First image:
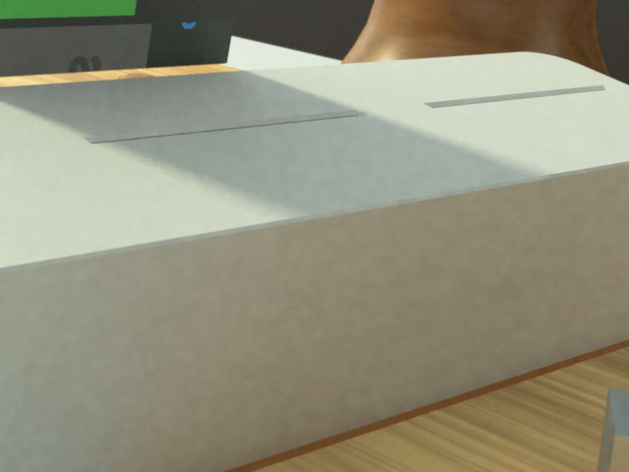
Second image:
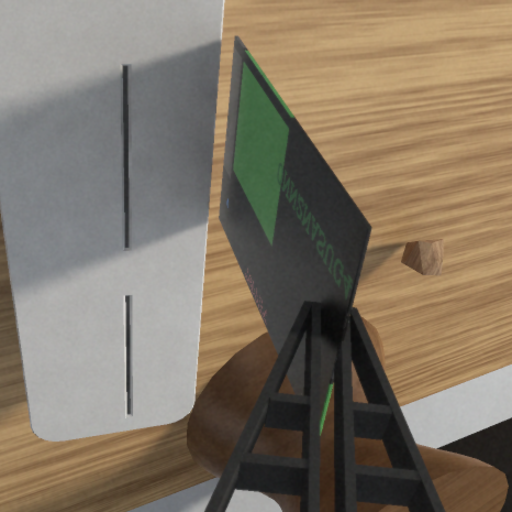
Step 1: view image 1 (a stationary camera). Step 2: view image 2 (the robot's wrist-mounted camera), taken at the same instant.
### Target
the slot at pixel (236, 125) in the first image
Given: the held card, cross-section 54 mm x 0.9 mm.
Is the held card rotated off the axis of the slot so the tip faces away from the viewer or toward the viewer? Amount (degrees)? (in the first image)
0 degrees

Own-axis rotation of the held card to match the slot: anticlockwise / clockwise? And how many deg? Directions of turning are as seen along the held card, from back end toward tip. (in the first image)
0 degrees

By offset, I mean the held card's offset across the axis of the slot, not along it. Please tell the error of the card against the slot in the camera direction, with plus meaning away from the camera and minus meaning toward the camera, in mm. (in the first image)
+15.8 mm

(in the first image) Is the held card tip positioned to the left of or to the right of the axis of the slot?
left

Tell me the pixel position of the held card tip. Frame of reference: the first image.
(98, 70)

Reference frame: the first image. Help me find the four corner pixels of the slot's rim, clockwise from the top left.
(95, 138), (352, 111), (357, 114), (99, 141)

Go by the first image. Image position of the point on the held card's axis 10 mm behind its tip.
(106, 13)

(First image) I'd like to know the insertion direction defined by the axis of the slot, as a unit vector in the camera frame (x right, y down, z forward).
[-0.19, 0.90, 0.40]

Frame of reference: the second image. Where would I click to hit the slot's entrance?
(126, 165)

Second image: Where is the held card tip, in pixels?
(227, 134)

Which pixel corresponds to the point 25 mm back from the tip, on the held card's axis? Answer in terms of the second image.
(252, 181)

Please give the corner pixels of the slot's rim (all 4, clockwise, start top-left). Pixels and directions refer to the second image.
(123, 70), (128, 70), (129, 245), (125, 246)

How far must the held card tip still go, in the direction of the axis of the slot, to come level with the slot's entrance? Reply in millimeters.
0.1 mm

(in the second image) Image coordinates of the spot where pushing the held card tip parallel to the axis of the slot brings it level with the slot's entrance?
(227, 134)

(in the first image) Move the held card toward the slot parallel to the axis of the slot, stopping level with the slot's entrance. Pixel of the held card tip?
(98, 71)

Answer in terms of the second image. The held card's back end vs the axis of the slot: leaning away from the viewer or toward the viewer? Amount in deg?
0 degrees
